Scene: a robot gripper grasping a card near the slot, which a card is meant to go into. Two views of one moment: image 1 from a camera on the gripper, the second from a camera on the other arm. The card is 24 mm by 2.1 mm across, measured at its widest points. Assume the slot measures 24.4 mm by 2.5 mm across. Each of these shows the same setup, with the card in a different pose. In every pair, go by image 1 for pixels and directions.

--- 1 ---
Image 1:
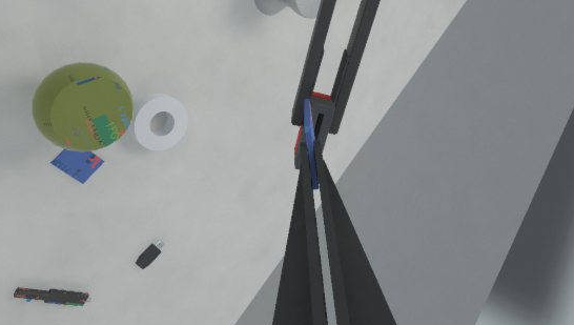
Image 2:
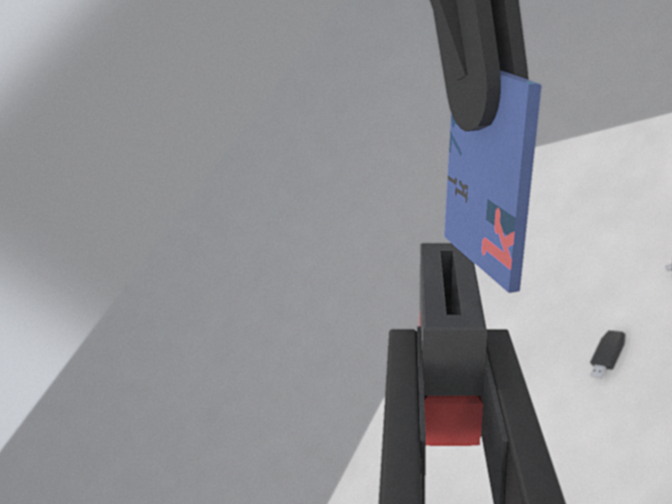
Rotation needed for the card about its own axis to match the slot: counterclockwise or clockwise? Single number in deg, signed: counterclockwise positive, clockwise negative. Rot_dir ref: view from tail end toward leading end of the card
-22

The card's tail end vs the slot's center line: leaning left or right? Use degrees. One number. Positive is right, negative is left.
-3

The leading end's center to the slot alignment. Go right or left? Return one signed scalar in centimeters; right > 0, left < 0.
+0.07

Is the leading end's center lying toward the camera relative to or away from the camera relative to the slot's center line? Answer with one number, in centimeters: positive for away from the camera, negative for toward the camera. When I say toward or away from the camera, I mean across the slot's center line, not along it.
-0.90

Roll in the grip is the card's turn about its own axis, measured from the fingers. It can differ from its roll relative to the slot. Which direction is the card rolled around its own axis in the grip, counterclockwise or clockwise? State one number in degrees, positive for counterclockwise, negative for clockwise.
0
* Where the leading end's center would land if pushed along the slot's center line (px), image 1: x=309, y=120
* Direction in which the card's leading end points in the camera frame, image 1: [0.04, -0.28, 0.96]

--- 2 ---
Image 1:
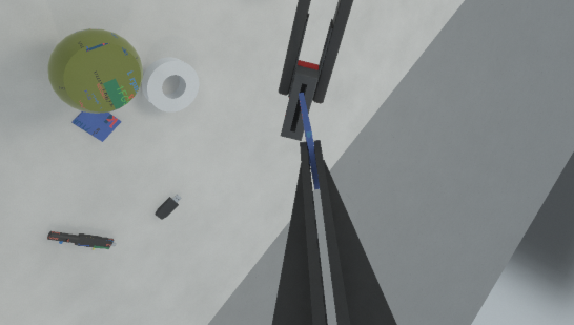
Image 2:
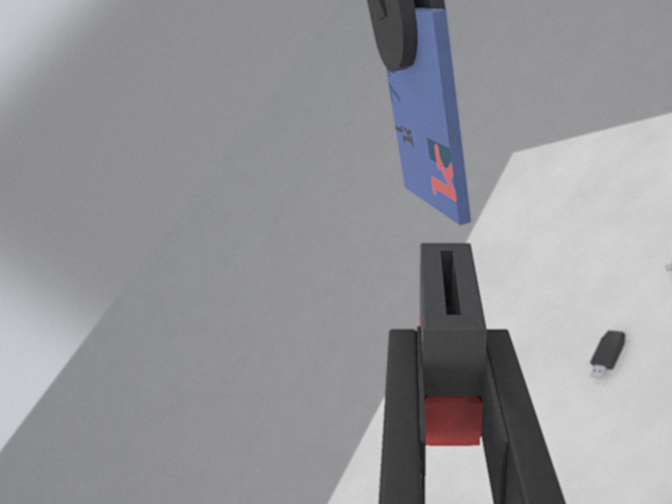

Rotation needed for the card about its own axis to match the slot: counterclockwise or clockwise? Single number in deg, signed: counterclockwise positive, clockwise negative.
-21

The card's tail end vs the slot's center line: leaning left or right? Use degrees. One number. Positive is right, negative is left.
+8

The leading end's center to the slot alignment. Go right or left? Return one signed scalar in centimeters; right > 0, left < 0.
-0.33

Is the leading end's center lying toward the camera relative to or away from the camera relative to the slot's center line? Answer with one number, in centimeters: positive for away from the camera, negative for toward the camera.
-0.23

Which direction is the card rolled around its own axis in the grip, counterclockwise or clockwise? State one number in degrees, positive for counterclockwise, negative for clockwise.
0
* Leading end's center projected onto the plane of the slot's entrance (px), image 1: x=306, y=104
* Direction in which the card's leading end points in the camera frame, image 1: [-0.05, -0.42, 0.91]
